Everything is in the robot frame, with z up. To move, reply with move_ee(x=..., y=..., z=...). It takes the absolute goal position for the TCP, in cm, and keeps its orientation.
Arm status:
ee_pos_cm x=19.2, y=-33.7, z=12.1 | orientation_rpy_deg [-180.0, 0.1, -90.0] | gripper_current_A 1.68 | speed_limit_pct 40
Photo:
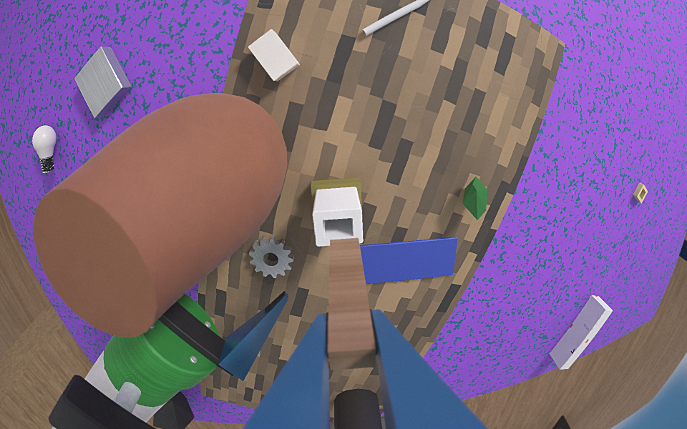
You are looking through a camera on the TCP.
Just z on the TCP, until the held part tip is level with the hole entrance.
move_ee(x=19.2, y=-33.7, z=10.2)
